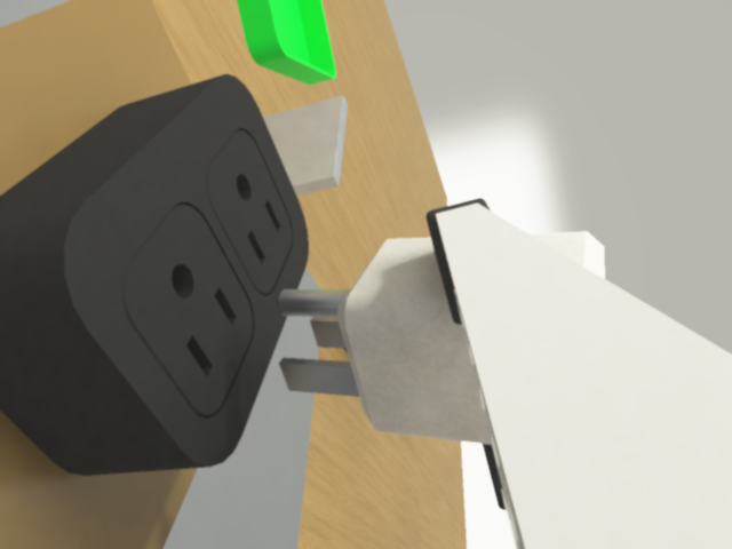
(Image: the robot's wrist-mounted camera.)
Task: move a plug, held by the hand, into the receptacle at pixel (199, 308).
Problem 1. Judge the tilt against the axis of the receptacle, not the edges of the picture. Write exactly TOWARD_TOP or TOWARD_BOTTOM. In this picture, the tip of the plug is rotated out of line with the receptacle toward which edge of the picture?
TOWARD_TOP
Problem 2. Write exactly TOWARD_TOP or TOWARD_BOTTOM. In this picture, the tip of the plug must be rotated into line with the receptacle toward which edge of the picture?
TOWARD_BOTTOM
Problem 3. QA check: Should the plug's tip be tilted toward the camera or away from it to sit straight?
The tip should be tilted 7° toward the camera.
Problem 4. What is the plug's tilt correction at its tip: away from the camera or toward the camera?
The tip needs 7° toward the camera.
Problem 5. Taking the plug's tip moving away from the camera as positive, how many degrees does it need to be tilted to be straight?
-7°
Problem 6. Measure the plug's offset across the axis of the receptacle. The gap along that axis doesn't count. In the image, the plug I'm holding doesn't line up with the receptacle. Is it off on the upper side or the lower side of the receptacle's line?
lower
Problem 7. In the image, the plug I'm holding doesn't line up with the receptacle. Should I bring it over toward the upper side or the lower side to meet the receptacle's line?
upper
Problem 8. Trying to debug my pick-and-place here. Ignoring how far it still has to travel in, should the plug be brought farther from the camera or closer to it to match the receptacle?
Closer
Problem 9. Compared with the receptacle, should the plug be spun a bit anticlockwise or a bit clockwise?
anticlockwise
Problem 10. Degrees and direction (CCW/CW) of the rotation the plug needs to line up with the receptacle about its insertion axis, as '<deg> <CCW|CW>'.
7 CCW
